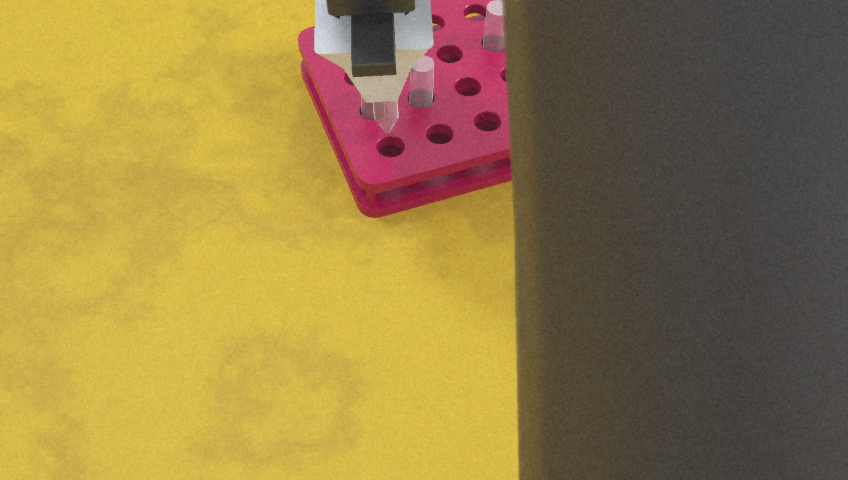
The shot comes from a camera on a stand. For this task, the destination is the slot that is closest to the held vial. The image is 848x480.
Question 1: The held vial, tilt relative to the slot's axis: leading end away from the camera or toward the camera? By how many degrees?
2° away
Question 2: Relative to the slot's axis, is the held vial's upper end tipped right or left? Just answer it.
Left
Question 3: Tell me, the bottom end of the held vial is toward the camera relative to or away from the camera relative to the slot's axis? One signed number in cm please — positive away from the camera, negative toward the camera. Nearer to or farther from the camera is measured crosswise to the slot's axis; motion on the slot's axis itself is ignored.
0.7
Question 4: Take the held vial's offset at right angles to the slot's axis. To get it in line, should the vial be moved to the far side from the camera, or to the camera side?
To the camera side, 7 mm.
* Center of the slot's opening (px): (390, 146)
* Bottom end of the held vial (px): (387, 130)
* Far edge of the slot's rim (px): (390, 135)
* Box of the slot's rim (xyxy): [376, 136, 404, 156]
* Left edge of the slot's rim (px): (376, 146)
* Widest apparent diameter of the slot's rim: 28 px
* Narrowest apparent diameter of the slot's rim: 20 px
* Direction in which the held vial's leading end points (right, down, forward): [0.02, 0.56, 0.83]
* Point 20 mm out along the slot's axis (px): (390, 113)
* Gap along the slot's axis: 0.3 cm
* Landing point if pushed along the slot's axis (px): (387, 134)
